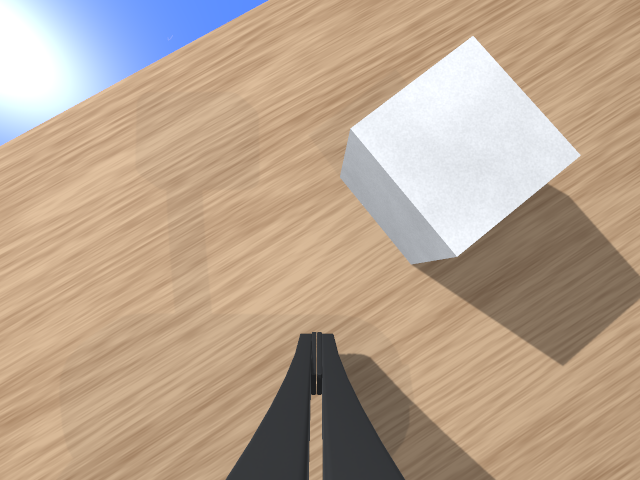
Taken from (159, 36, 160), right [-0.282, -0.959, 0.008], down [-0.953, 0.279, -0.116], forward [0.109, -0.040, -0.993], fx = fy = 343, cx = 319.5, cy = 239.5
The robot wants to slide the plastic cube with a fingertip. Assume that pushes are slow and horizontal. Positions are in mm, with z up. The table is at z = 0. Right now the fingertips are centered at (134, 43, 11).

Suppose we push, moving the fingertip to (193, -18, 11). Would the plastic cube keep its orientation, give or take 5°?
No
